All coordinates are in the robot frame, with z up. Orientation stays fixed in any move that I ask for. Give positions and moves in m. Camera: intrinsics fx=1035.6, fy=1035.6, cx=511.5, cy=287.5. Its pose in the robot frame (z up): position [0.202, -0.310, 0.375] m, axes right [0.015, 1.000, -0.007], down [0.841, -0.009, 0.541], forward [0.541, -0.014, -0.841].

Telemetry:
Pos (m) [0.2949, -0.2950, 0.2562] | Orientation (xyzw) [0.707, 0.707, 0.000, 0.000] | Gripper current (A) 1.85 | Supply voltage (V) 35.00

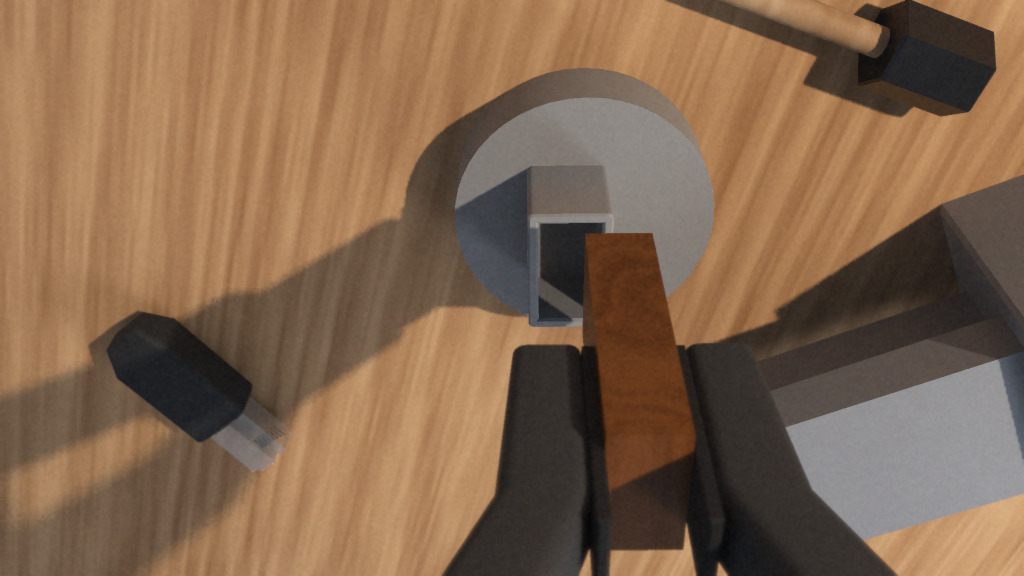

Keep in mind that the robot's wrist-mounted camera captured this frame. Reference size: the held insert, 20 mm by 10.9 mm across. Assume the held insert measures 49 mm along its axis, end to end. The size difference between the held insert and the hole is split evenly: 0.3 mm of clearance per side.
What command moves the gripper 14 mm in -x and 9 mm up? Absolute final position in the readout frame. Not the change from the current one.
[0.2809, -0.2950, 0.2652]
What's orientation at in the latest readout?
[0.707, 0.707, 0.000, 0.000]
